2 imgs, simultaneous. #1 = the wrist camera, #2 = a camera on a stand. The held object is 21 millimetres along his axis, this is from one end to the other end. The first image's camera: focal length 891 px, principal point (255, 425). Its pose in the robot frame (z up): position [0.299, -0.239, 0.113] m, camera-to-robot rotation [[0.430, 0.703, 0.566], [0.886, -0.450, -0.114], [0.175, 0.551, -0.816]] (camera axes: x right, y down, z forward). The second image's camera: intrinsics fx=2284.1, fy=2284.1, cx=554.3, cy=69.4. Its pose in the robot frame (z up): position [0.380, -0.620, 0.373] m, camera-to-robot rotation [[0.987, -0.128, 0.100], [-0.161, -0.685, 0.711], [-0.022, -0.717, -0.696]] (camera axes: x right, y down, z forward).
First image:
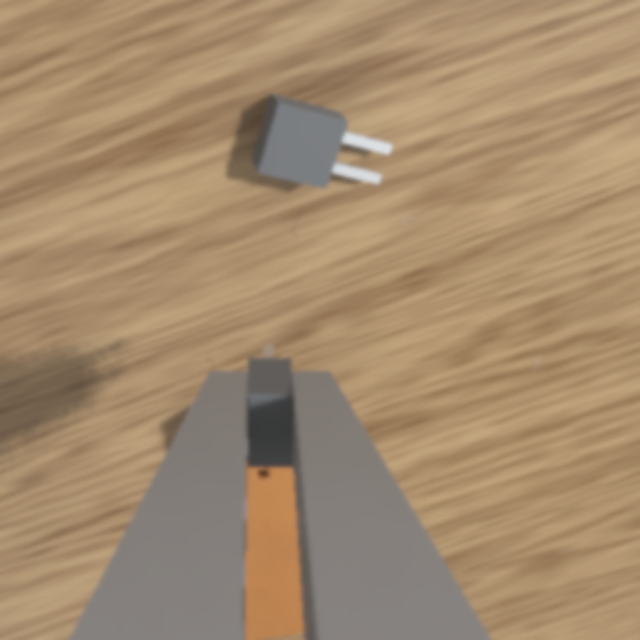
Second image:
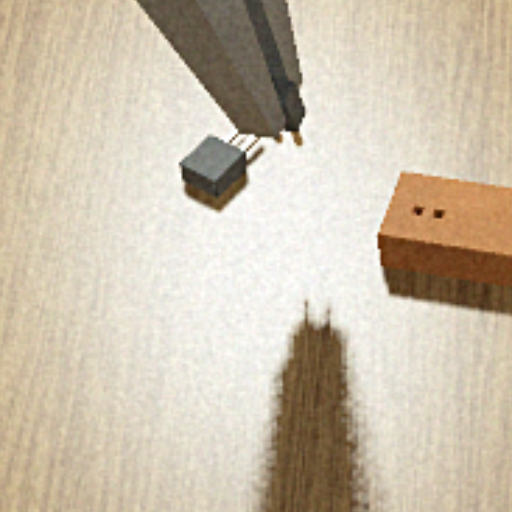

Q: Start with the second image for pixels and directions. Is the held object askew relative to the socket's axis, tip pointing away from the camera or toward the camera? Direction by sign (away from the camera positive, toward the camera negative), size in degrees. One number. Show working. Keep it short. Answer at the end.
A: Tip at (290, 142)
10 mm back along its center line: (279, 117)
If it were straight, that would be at (285, 112)
The difference has a component of 3.8 px toward the camera
At about 3.11 px/mm, that's 3.8 / 3.11 = 1.2 mm
Its rear end leans asin(1.2 / 10) = 7° that way, so its tip points away from the camera
=> 7

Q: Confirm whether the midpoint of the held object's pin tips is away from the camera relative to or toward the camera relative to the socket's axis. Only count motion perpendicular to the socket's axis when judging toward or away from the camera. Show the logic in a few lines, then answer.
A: The second image: tip at (290, 142), socket at (428, 212)
The first image: tip at (268, 364), socket at (262, 464)
Let g be the gap along the axis, d the offset away from the second image's camera, and s the offset to the right in the second image
s ≈ -29.7 mm
In the second image it looks 18.8 mm out along the axis: 0.68 g + 0.74 d + 0.03 s = 18.8
In the first image it looks 5.3 mm across the axis (right is positive): 0.98 d + 0.19 s = 5.3
Solving: g = 16.8 mm, d = 11.2 mm
=> away

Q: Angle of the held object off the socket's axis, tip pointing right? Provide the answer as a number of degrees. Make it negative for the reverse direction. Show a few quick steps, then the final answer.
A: Tip at (290, 142)
10 mm back along its center line: (279, 117)
If it were straight, that would be at (285, 112)
The difference has a component of 6.7 px left
At about 4.45 px/mm, that's 6.7 / 4.45 = 1.5 mm
Its rear end leans asin(1.5 / 10) = 9° that way, so its tip points right
=> 9

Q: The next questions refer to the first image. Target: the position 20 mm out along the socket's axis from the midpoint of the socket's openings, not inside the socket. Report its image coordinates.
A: (284, 533)

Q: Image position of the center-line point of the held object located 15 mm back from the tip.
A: (269, 410)

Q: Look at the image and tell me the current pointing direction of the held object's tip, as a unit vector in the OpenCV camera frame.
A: [0.00, -0.49, 0.87]

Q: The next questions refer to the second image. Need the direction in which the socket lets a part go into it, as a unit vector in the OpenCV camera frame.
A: [0.02, 0.72, 0.70]

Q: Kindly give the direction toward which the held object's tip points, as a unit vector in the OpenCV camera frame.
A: [0.15, 0.60, 0.78]

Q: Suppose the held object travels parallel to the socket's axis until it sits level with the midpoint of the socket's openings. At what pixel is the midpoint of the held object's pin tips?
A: (297, 192)

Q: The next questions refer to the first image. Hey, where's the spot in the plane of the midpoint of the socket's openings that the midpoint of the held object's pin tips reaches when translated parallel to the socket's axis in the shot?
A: (249, 314)

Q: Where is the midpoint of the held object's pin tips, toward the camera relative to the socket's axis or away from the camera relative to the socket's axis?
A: toward
